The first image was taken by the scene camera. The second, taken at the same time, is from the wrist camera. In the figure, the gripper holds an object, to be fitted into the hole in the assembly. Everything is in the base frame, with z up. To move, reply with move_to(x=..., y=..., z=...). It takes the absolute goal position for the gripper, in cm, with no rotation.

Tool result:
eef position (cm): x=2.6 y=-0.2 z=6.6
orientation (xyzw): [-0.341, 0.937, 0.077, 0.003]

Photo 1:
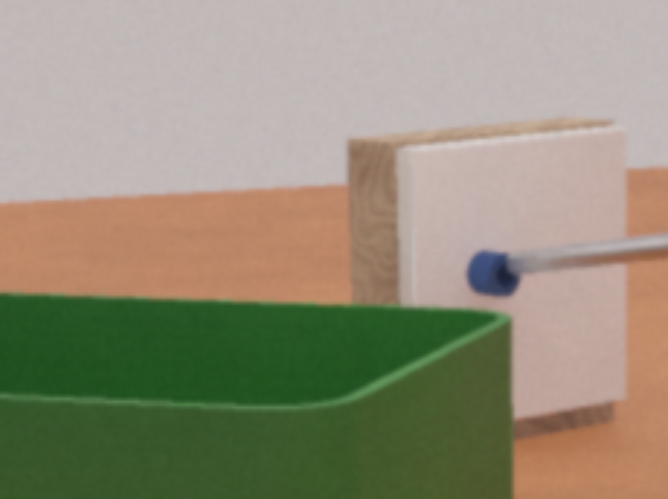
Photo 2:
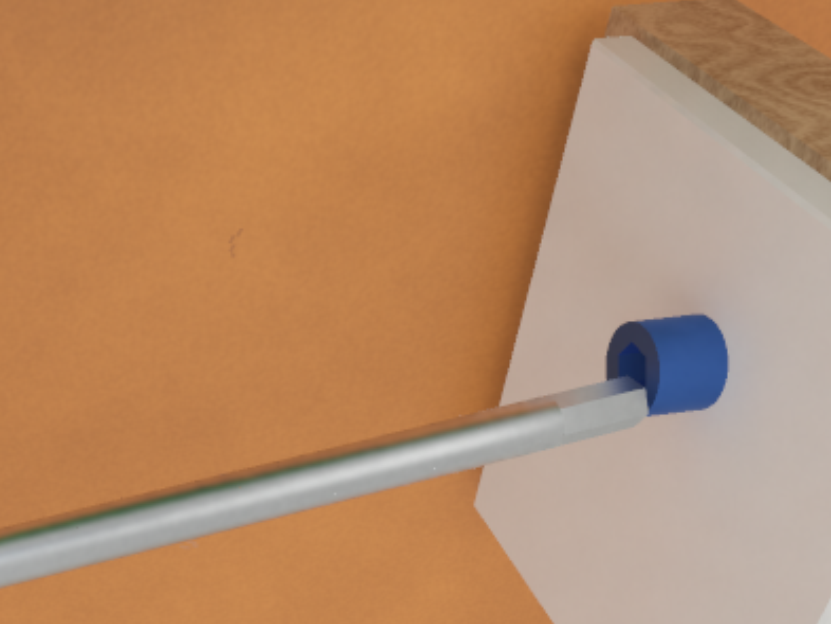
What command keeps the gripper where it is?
move_to(x=2.6, y=-0.2, z=6.6)
